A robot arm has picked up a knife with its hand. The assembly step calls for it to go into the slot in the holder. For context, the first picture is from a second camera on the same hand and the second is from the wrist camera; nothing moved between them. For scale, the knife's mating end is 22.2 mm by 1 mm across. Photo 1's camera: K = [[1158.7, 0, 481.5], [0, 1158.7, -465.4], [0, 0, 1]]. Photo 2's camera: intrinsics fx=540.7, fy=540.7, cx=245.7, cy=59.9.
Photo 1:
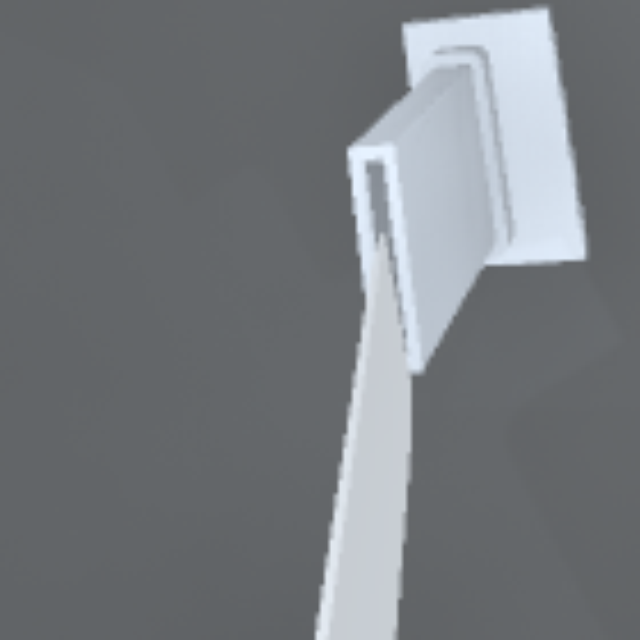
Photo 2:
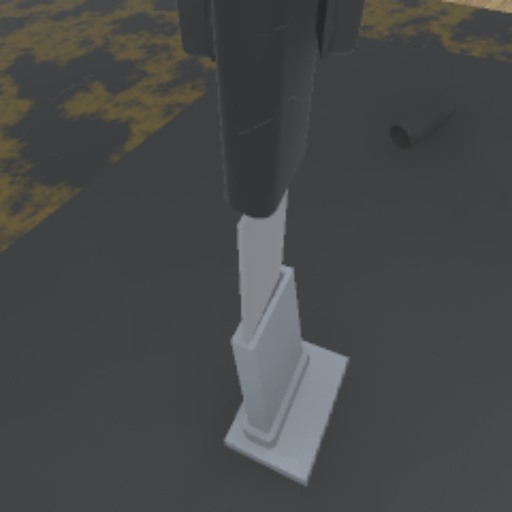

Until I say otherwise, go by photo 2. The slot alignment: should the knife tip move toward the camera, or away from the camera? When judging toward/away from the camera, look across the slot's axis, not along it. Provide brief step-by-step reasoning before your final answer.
Photo 2: tip at (262, 310), slot at (264, 302)
Photo 1: tip at (396, 309), slot at (384, 257)
Let g be the gap along the axis, d the offset away from photo 2's camera, and s the offset to the right in photo 2
s ≈ -0.6 mm
In photo 2 it looks -1.8 mm out along the axis: 0.61 g + 0.79 d = -1.8
In photo 1 it looks 5.1 mm across the axis (right is positive): -0.99 d + 0.15 s = 5.1
Solving: g = 3.8 mm, d = -5.2 mm
Answer: Away
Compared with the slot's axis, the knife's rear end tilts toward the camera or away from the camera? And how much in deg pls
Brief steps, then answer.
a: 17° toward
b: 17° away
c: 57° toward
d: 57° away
If it were straight, the knife would be seen about 37° from end-on
It's seen about 20° from end-on
Its rear end leans 37 - 20 = 17° toward the camera, so its tip points away from the camera
Answer: a
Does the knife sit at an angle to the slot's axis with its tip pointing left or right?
Left
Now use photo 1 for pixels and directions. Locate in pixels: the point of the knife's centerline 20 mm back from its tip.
(383, 427)
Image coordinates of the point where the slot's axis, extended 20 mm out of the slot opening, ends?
(327, 330)
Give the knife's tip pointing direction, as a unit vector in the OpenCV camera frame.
[0.00, 0.00, 1.00]
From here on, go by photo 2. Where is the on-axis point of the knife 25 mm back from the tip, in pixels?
(264, 270)
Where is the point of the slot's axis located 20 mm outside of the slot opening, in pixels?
(256, 253)
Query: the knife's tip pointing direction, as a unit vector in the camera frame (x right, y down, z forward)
[0.01, 0.71, 0.71]
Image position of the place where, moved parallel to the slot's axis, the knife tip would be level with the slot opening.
(264, 319)
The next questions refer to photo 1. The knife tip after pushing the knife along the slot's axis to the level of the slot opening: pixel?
(405, 295)
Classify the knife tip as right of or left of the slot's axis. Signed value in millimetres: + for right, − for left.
3.1
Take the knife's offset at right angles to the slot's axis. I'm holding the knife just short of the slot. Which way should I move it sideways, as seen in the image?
Left.
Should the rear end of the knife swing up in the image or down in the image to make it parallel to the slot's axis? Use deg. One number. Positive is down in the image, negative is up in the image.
-10
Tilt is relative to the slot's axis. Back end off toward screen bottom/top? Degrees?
Toward screen bottom, 10°
